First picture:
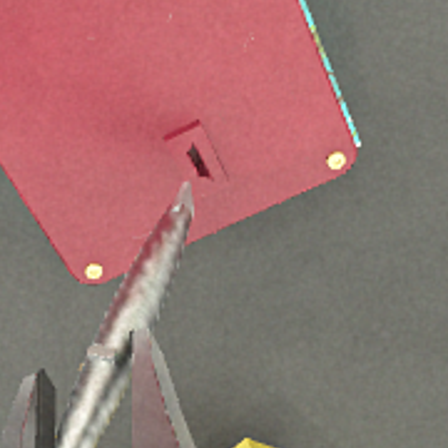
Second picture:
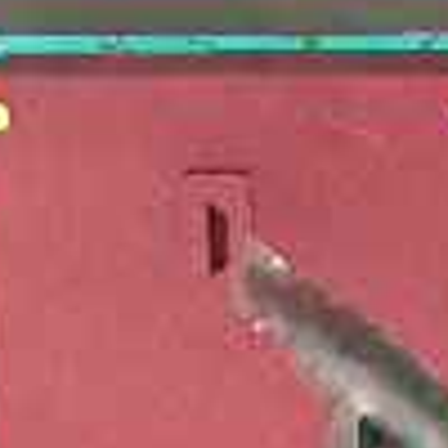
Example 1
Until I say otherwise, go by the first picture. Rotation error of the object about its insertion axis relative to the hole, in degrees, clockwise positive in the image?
+18
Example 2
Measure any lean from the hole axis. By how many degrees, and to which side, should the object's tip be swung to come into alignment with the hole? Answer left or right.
29 degrees, left
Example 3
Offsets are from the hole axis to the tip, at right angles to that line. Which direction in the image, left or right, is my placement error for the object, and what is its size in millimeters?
Left, 4.2 mm
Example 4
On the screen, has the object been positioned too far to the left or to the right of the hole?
It has been positioned too far to the left.
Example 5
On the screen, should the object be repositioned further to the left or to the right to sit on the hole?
It should be repositioned further to the right.
